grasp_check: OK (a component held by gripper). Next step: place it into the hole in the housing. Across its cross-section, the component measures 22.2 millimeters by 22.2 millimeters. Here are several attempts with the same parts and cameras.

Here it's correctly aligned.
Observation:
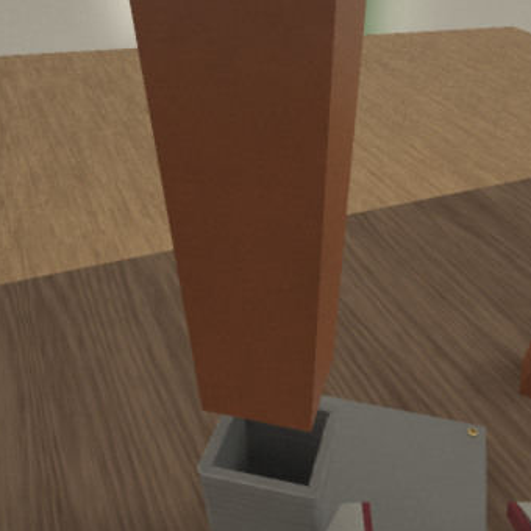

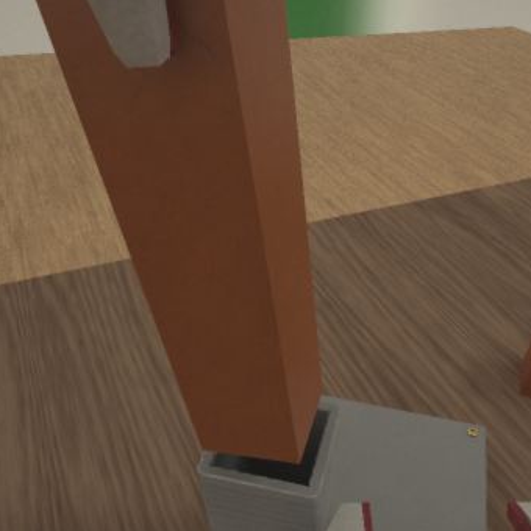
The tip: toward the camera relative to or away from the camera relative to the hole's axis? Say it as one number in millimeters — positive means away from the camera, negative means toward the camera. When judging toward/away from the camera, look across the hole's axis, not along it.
0.7
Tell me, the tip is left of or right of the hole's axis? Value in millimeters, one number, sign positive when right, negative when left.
-1.7
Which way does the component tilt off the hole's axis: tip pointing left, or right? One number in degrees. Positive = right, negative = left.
7

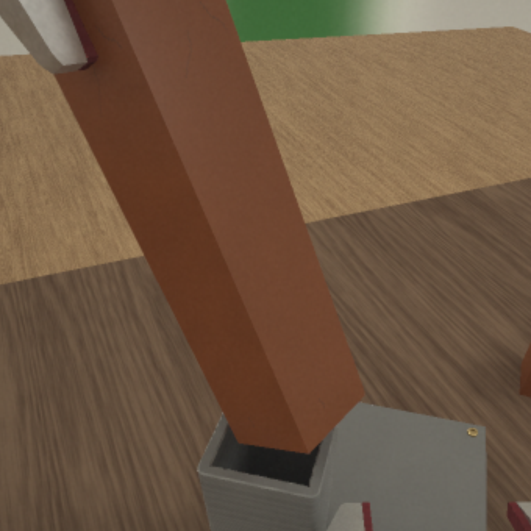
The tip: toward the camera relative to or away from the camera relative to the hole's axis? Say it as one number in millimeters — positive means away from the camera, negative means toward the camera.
0.1
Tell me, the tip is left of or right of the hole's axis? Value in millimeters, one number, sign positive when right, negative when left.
6.7
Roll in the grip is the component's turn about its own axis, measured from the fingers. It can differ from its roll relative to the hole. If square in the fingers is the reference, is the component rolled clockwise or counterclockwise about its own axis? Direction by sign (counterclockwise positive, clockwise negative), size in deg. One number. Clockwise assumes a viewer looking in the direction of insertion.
-1
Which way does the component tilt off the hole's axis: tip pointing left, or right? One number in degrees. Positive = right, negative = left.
21

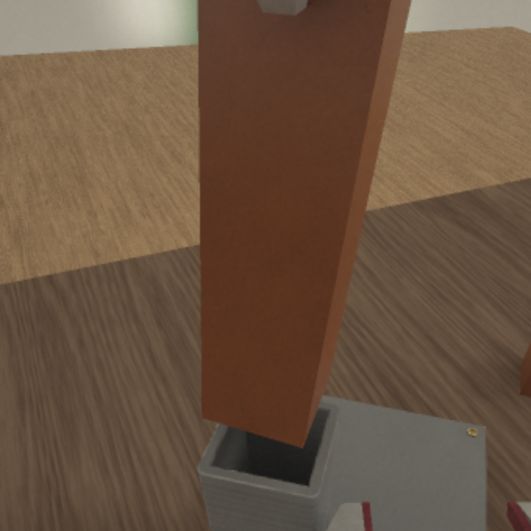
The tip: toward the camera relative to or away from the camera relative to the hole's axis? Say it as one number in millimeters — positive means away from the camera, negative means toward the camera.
2.0
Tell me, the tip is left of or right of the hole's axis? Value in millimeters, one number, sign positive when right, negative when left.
-0.7
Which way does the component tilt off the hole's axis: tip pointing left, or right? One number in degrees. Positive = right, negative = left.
-6

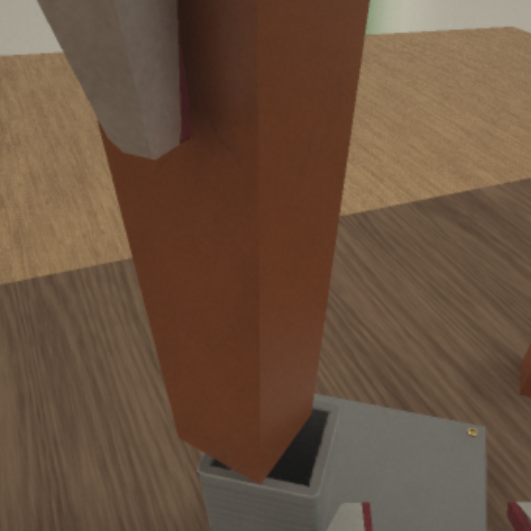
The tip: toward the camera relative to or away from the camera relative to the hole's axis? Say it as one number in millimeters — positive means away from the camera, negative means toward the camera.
1.9
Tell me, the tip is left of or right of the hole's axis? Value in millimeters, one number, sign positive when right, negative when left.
-6.0
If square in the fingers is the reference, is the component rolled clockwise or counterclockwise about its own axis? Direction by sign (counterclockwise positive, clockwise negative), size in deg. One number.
-8
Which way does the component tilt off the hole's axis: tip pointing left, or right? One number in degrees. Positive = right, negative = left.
-1

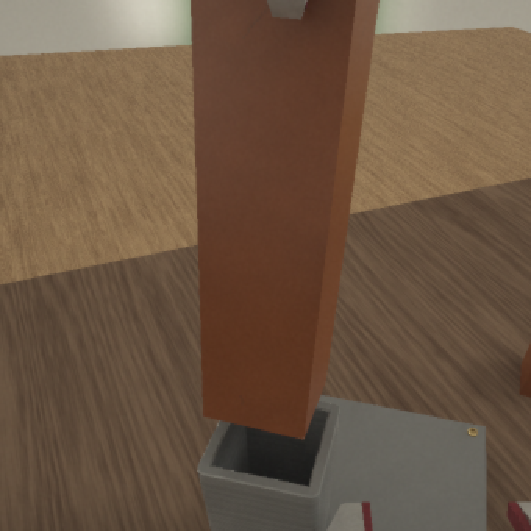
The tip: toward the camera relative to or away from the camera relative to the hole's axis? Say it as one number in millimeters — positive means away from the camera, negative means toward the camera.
3.6
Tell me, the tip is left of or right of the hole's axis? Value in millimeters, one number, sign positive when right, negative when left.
-0.8
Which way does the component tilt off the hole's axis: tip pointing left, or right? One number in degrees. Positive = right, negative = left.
-4

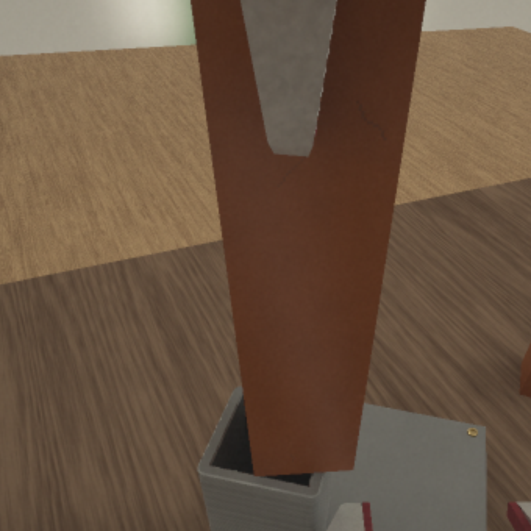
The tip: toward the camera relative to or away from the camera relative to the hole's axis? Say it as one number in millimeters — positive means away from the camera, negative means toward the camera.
0.2
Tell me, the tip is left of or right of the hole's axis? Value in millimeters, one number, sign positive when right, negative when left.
6.6
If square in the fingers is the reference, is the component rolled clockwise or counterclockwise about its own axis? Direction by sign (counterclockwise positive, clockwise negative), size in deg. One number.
9
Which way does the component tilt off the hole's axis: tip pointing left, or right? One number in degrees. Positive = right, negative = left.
1

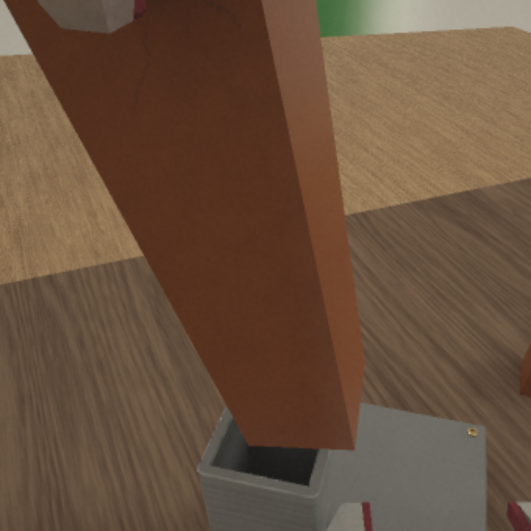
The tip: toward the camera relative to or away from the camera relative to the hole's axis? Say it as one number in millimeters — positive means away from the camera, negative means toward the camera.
-2.4
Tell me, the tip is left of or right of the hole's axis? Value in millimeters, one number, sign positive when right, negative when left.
7.9
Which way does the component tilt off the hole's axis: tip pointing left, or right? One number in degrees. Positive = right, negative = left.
12
